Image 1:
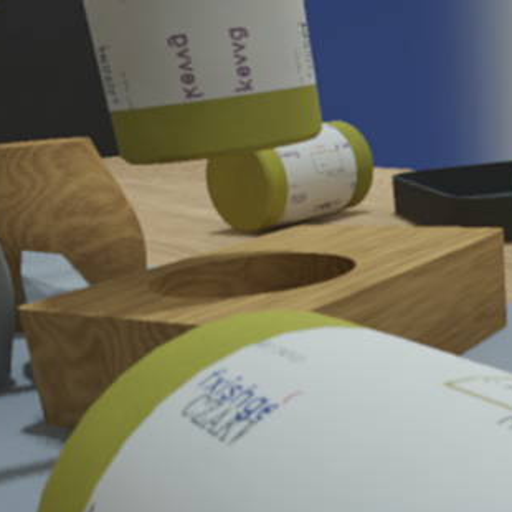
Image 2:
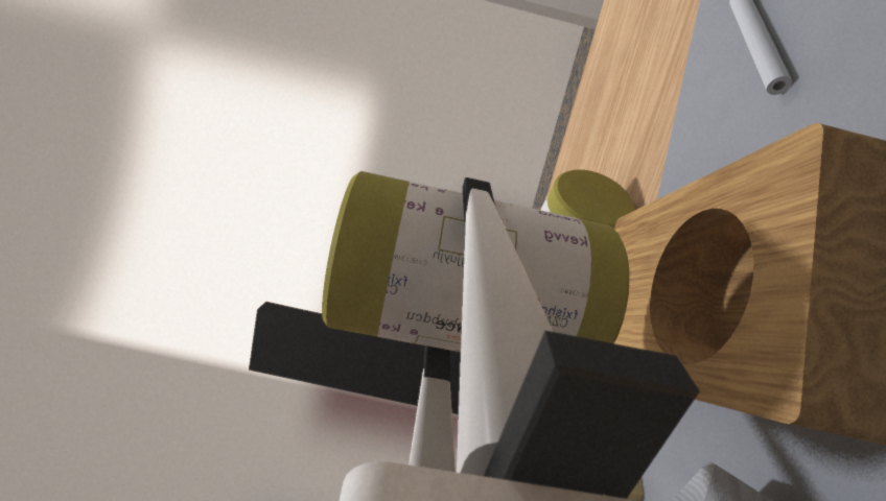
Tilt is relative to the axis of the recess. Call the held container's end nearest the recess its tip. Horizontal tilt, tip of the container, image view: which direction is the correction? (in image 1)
Left

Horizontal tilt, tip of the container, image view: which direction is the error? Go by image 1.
Right

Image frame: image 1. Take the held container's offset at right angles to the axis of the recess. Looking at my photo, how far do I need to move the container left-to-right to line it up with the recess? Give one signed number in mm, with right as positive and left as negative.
+3.3 mm

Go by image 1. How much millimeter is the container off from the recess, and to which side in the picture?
3.3 mm to the left

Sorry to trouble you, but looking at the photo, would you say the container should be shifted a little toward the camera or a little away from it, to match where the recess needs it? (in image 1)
toward

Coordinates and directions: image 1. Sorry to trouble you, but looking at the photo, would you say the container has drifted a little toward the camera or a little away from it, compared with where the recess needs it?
away
